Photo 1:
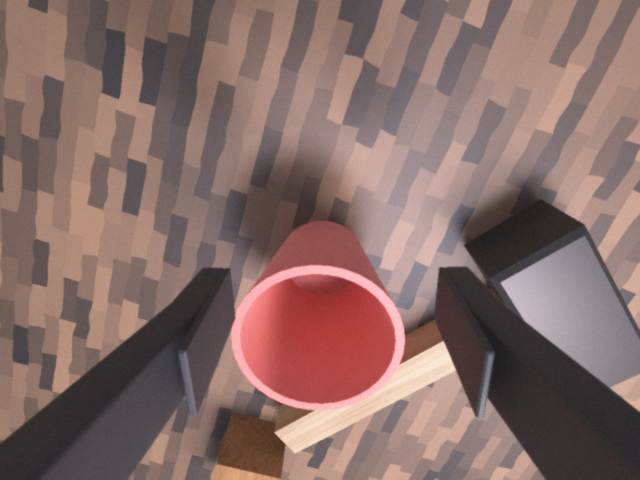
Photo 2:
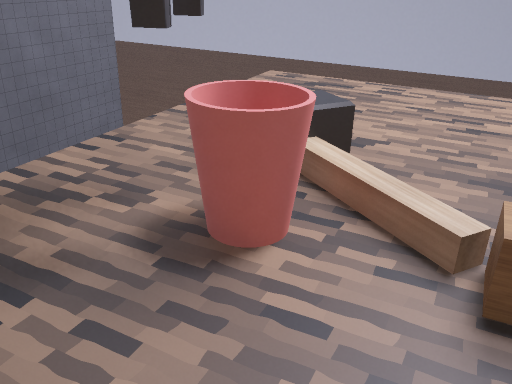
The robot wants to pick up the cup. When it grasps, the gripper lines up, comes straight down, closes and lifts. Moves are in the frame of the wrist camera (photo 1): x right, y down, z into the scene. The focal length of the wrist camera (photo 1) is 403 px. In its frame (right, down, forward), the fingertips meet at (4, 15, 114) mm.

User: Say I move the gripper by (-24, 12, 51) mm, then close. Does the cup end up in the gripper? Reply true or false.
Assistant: true

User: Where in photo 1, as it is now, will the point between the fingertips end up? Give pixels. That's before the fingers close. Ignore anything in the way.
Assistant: (270, 306)

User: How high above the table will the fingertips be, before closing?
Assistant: 73 mm

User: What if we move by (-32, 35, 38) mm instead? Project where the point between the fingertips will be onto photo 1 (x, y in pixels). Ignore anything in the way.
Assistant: (245, 372)

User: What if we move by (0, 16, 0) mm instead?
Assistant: (333, 350)

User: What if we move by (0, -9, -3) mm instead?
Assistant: (334, 261)

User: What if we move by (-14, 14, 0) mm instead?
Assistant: (284, 344)
